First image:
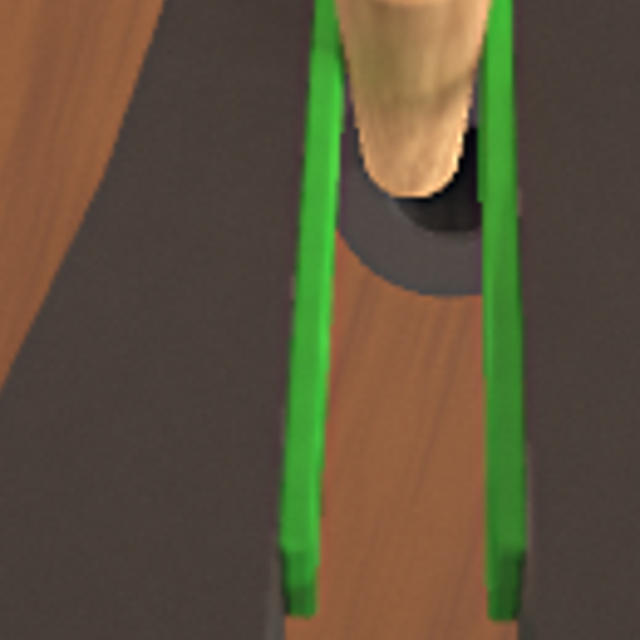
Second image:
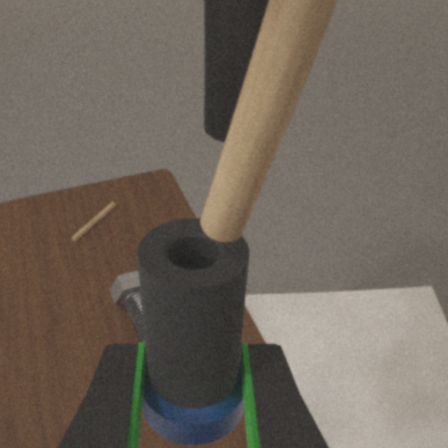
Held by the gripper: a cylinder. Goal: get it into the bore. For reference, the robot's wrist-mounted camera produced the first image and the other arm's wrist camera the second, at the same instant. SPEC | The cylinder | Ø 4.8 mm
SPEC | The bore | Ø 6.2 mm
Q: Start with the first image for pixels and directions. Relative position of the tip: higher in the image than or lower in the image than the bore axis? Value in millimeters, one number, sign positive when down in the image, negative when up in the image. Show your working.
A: Tip at [410, 152], bore at [450, 181]
Gap along the axis ≈ 3.6 mm
Pushed straight in, it lands at [411, 138]
Its miss has a component of 43.4 px up in the image
Scale that way ≈ 18.28 px/mm
Offset = 43.4 / 18.28 = 2.4 mm
Answer: -2.4
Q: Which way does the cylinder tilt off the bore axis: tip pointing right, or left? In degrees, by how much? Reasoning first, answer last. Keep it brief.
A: Tip at [410, 152]
30 mm back along its center line: [412, 58]
If it were straight, that would be at [408, 322]
The difference has a component of 3.5 px right
At about 27.38 px/mm, that's 3.5 / 27.38 = 0.1 mm
Its rear end leans asin(0.1 / 30) = 0° that way
Answer: 0 deg
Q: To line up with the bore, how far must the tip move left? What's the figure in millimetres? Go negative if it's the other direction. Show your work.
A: Tip at [410, 152], bore at [450, 181]
Gap along the axis ≈ 3.6 mm
Pushed straight in, it lands at [411, 138]
Its miss has a component of 39.3 px left
Scale that way ≈ 19.24 px/mm
Offset = 39.3 / 19.24 = 2.0 mm
Answer: -2.0
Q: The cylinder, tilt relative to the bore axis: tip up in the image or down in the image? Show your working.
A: Tip at [410, 152]
30 mm back along its center line: [412, 58]
If it were straight, that would be at [408, 322]
The difference has a component of 254.5 px up in the image
At about 25.87 px/mm, that's 254.5 / 25.87 = 9.8 mm
Its rear end leans asin(9.8 / 30) = 19° that way, so its tip points down in the image
Answer: Down
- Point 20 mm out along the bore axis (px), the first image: [457, 284]
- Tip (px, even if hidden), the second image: [220, 228]
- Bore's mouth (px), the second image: [193, 249]
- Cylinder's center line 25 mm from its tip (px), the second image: [293, 28]
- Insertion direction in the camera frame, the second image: [0.00, 0.84, 0.54]
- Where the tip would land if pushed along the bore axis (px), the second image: [219, 253]
